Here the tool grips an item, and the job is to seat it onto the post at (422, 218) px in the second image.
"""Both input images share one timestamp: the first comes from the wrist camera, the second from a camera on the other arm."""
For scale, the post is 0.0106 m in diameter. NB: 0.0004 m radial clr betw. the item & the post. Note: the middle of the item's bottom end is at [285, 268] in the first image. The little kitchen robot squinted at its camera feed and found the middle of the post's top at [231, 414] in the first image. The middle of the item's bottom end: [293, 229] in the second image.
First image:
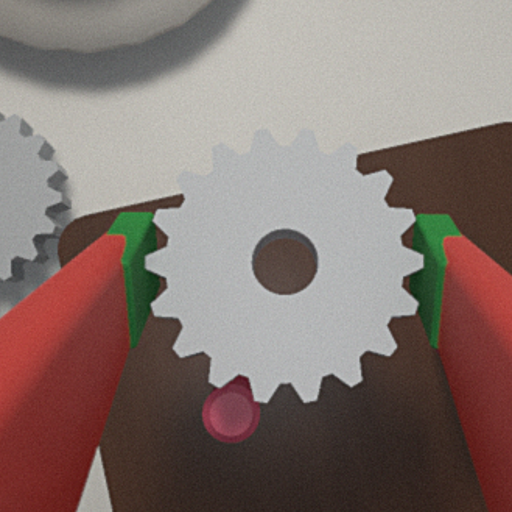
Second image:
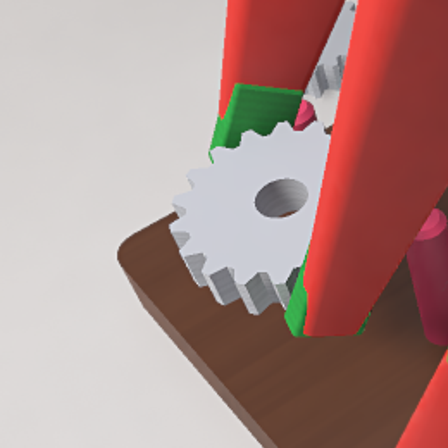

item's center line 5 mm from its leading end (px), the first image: [285, 265]
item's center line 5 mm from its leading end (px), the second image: [287, 213]
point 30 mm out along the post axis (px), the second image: [398, 107]
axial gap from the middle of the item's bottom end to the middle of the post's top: 1.5 mm
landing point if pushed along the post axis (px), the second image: [295, 234]
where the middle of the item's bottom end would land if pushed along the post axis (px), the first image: [284, 269]
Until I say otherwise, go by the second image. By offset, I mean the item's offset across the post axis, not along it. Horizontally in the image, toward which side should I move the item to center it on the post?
The right.
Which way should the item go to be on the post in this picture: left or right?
right
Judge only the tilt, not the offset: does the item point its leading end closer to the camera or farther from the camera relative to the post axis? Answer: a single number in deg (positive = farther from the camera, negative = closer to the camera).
3
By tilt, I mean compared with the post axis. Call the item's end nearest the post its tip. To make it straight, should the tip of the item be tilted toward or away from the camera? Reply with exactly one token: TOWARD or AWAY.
TOWARD
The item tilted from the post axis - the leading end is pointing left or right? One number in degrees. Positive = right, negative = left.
1
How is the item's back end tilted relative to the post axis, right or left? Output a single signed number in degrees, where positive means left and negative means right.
1
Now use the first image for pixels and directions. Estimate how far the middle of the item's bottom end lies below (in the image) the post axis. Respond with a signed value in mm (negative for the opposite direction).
-26.5
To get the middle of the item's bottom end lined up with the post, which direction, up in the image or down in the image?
down
